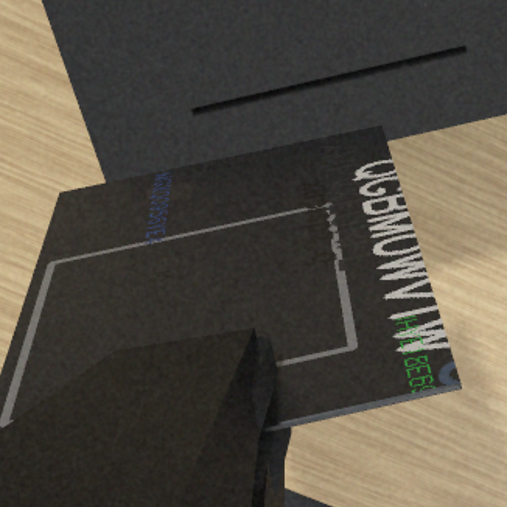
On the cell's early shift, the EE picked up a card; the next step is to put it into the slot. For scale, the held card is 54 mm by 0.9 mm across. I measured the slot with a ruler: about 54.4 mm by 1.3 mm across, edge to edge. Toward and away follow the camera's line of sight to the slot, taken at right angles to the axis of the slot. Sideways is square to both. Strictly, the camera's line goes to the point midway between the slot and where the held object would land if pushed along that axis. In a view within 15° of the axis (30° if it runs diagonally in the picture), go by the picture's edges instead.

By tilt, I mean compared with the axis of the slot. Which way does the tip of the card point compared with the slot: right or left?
Left
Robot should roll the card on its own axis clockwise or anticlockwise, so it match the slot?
anticlockwise
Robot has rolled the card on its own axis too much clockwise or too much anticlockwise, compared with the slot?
clockwise
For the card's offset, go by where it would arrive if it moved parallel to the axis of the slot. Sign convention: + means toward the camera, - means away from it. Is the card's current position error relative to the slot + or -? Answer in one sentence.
The error is -.
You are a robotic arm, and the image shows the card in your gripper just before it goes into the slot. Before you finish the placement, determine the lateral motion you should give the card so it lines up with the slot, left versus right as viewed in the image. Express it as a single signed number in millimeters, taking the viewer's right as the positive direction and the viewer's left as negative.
+12.6 mm
